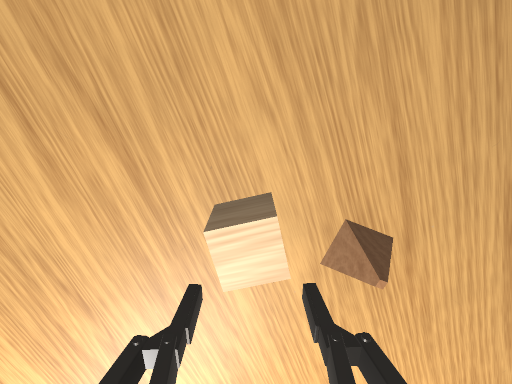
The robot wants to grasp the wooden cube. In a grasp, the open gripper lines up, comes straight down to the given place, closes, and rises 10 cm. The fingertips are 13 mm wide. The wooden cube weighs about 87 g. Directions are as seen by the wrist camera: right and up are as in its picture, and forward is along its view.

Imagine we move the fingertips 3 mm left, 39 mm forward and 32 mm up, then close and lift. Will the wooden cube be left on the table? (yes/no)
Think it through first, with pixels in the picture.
Open fingertips: [209, 233] and [290, 233]
Their height above the table: 22 mm
Way in: clear.
The fingers overlap it by 31 mm from their tips.
Width at the pads: 56 mm
Once gripped, the pads press on it about 10° from head-on.
Weight: about 87 g
Center of mass: [249, 238], 3 mm horizontally from the middle of where it's gripped
The pads can hold that.
Answer: no

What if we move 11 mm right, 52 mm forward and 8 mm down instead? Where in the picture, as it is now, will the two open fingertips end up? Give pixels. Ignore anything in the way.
[227, 276] and [302, 275]

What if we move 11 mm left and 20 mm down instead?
[186, 320] and [286, 319]

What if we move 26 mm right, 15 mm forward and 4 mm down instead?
[241, 288] and [332, 287]
